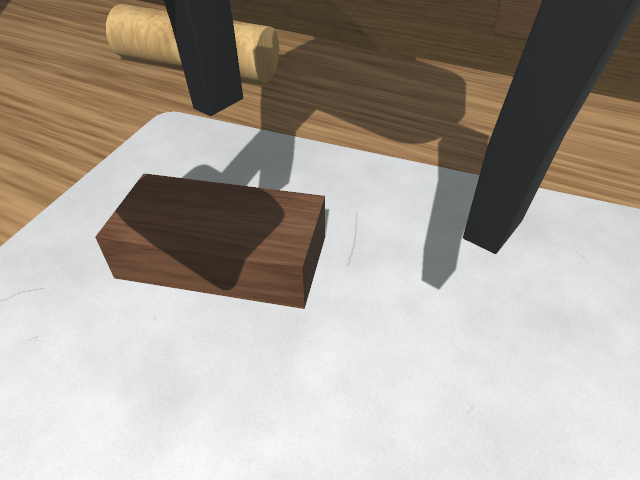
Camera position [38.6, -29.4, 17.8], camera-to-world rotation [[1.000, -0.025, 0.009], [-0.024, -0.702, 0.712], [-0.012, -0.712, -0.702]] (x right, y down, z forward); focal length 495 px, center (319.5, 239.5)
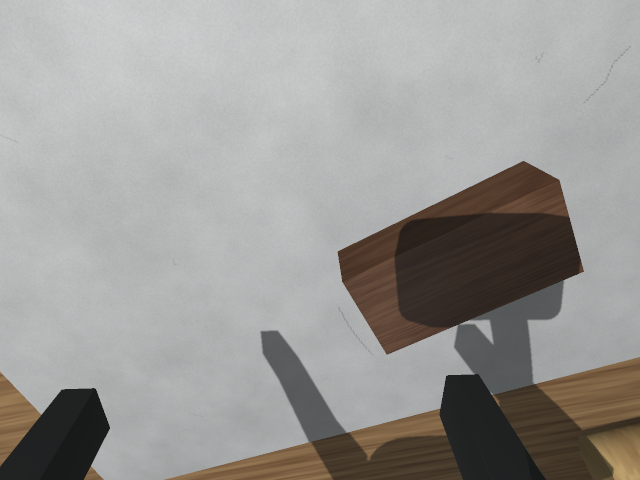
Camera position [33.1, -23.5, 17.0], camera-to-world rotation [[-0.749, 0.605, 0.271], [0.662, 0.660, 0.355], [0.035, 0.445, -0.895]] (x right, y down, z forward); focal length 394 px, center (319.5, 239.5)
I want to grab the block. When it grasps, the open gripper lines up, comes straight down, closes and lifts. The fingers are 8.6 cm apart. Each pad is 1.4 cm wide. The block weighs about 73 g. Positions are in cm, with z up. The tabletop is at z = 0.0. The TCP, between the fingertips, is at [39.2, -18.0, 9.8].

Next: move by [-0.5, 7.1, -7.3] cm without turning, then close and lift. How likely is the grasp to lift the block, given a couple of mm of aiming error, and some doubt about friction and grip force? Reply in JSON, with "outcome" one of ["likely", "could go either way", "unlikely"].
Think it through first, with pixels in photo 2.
Open fingertips: [306, 352] and [483, 346]
Their height above the table: 2.5 cm
Way in: clear.
The fingers overlap it by 0.3 cm from their tips.
They meet a corner or a slope.
That's too steep for friction to hold.
Answer: {"outcome": "unlikely"}

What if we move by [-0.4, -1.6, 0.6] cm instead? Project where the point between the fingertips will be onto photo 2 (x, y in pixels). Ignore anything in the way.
[235, 378]

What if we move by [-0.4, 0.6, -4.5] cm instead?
[303, 304]

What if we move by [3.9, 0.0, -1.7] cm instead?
[191, 419]

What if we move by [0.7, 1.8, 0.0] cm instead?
[301, 448]

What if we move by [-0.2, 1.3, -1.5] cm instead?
[315, 379]

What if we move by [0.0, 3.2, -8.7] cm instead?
[333, 289]

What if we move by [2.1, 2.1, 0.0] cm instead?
[273, 476]

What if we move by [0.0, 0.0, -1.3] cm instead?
[277, 364]
